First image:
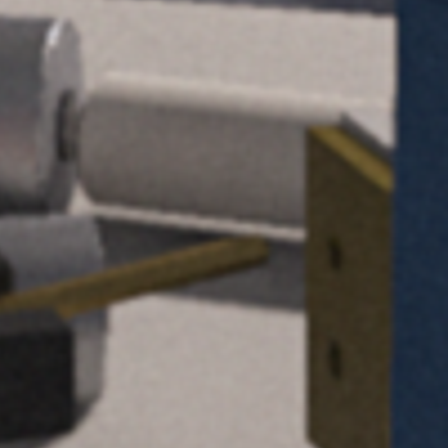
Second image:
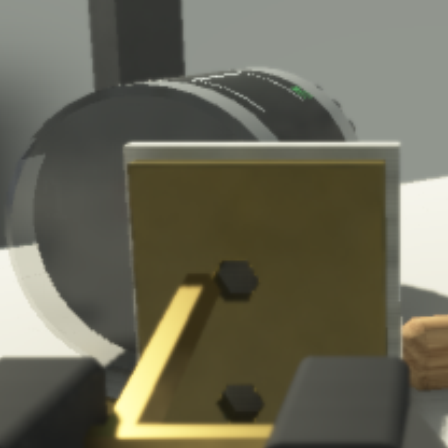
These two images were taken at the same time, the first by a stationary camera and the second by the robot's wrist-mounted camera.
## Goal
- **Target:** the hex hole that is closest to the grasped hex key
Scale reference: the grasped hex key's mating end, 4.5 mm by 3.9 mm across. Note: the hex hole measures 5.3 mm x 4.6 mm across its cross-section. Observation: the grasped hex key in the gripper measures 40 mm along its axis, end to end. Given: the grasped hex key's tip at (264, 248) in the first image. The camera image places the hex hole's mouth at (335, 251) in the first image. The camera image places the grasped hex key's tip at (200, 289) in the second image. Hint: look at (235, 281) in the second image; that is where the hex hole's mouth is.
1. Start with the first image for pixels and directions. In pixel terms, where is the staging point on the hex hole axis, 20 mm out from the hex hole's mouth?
(181, 269)

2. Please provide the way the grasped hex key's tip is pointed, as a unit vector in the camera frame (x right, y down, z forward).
[0.91, -0.24, 0.34]

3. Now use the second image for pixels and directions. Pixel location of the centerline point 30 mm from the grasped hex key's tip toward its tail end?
(140, 409)

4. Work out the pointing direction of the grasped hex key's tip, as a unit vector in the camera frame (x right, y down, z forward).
[0.00, -0.41, 0.91]

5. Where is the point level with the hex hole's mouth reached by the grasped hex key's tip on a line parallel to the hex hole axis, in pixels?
(213, 275)

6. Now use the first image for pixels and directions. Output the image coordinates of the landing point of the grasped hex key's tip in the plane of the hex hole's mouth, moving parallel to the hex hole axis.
(328, 240)

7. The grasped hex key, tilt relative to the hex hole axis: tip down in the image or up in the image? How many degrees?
Up, 8°

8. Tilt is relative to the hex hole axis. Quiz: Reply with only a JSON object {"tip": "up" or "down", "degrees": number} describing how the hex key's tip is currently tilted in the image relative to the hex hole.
{"tip": "up", "degrees": 8}

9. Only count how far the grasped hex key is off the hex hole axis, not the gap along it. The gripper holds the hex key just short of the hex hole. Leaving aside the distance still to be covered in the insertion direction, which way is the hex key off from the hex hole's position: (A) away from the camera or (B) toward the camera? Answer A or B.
A

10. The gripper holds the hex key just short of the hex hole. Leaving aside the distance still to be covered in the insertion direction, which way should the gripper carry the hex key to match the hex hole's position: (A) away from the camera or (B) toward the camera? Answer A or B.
B

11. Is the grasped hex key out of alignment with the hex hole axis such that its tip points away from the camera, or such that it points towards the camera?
Towards

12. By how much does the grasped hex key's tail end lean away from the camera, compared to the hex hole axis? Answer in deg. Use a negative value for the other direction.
3

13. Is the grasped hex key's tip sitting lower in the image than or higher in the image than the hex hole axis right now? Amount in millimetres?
Higher, 1.5 mm

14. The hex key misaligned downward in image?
No
